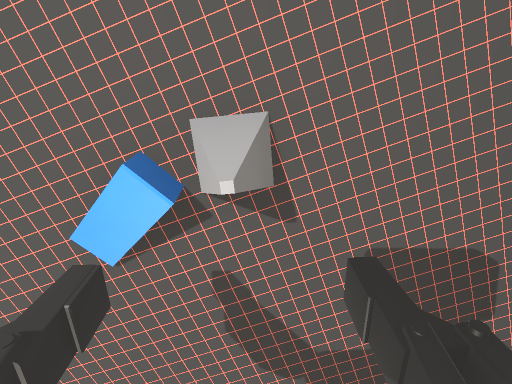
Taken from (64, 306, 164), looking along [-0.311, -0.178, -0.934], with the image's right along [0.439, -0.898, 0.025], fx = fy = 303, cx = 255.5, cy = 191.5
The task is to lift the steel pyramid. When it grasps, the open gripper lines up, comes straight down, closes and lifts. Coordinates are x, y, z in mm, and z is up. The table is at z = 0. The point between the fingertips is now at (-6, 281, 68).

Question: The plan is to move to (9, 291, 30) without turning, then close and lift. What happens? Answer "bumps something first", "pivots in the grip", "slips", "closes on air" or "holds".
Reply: holds
